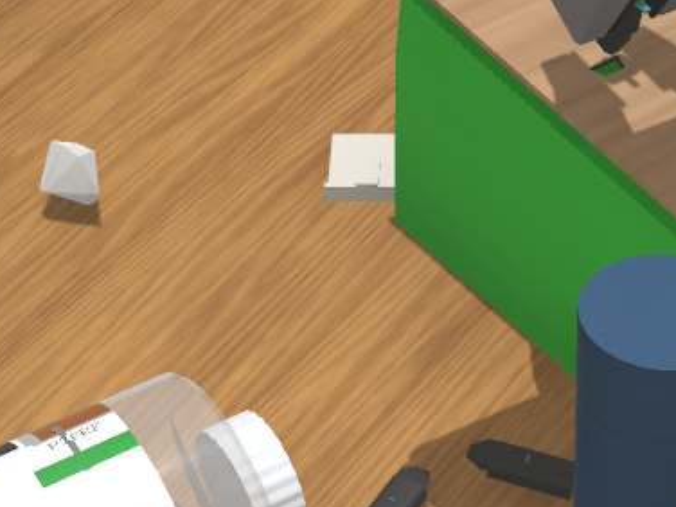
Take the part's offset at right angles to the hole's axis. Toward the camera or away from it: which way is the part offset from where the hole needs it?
Away
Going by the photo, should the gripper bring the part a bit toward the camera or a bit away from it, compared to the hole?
A bit toward the camera, 1.3 mm.
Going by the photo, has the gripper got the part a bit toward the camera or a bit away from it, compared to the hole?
A bit away from the camera, 1.3 mm.
